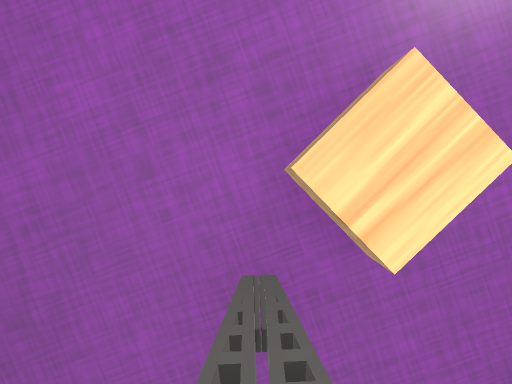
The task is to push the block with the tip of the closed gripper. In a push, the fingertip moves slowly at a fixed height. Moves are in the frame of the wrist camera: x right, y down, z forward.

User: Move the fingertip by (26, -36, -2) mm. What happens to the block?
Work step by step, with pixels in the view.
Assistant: The push goes from (259, 286) to (329, 190).
In the view, it goes mostly up.
The center of mass is at (387, 164).
The push's line passes left of the center of mass.
Pushing up, left of the center of mass, turns it clockwise.
Answer: It slides, and turns clockwise by about 5° (seen from above).

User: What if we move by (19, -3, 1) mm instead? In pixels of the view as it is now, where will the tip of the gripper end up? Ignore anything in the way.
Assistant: (309, 277)
